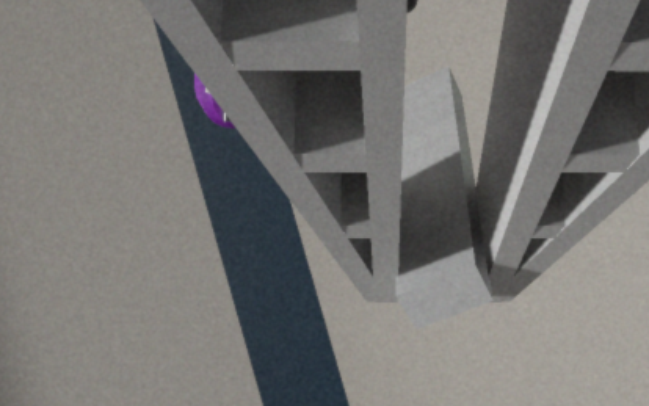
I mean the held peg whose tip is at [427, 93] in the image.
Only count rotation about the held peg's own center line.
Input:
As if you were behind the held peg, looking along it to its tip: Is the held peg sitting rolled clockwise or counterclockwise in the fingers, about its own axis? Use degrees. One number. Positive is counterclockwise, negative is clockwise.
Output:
26
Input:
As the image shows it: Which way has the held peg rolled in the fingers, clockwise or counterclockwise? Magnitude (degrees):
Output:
26° counterclockwise
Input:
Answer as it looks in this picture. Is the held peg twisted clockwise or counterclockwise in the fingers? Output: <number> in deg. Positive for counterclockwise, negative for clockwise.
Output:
26
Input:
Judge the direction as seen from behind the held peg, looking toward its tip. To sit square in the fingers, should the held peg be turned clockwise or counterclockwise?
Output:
clockwise
